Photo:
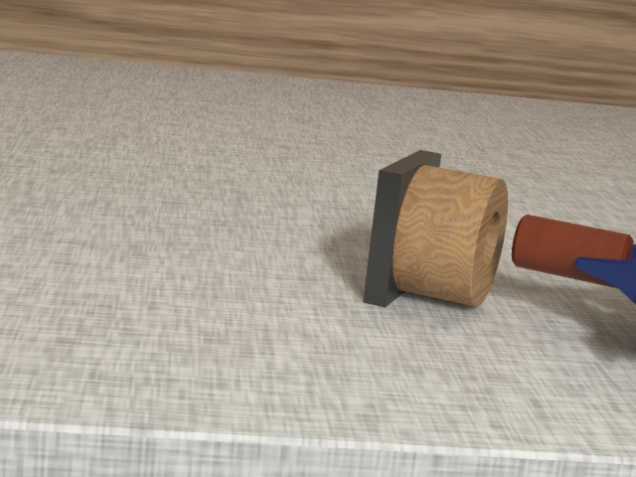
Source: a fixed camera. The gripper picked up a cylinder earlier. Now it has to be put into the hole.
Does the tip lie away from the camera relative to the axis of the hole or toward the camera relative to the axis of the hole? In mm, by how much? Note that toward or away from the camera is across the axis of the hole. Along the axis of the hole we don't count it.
Unclear from this view: probably between 0 mm and 11 mm away. A closer look or another angle would help.
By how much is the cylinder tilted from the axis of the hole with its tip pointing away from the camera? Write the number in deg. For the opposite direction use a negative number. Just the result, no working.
2
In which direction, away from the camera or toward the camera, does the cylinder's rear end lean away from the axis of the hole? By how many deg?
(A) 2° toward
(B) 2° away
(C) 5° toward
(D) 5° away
A
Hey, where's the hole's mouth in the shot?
(491, 238)
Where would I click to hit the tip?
(518, 239)
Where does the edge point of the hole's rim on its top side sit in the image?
(497, 211)
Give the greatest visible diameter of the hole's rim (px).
55
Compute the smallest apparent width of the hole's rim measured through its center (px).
11
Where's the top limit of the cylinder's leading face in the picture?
(523, 217)
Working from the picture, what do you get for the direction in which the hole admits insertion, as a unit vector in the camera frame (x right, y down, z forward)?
[-0.92, -0.19, 0.33]
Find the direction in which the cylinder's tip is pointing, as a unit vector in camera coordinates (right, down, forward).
[-0.91, -0.20, 0.36]
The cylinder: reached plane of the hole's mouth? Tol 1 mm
no
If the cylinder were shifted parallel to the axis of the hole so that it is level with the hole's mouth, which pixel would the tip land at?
(493, 235)
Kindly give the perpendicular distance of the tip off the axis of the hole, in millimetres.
4
